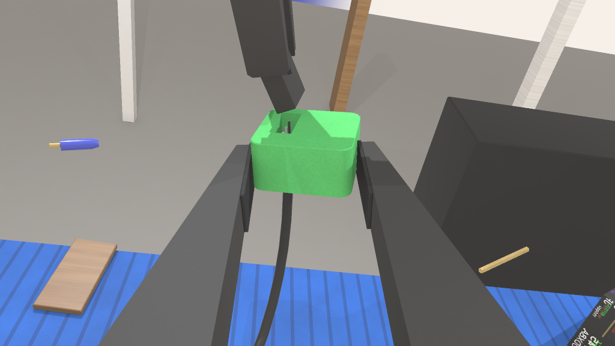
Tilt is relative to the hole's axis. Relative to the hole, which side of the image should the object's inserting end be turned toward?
Left

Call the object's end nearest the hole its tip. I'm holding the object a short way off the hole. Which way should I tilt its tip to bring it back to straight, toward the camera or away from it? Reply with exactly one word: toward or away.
away

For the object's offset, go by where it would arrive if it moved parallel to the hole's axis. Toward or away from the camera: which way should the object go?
Toward the camera

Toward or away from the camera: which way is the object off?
Away from the camera

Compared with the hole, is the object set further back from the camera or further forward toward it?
Further back

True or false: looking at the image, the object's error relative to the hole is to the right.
True

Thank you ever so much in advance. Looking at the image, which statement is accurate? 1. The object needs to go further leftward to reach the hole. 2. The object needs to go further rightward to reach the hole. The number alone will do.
1
